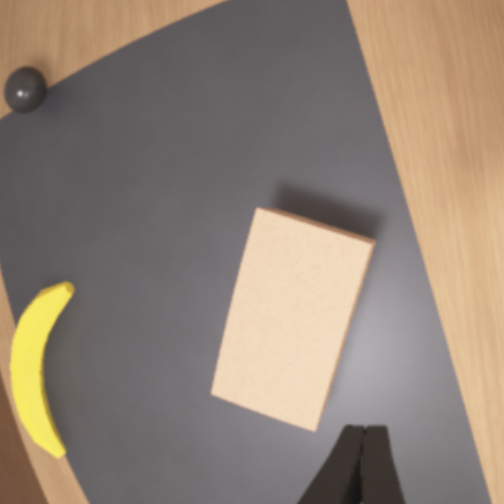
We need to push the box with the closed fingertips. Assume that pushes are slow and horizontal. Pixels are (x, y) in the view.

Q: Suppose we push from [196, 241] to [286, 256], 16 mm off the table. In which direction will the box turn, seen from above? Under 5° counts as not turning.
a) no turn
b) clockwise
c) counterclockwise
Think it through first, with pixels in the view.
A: In the view, it goes mostly right.
The center of mass is at [292, 317].
The push's line passes above the center of mass.
Pushing right, above the center of mass, turns it clockwise.
Answer: b
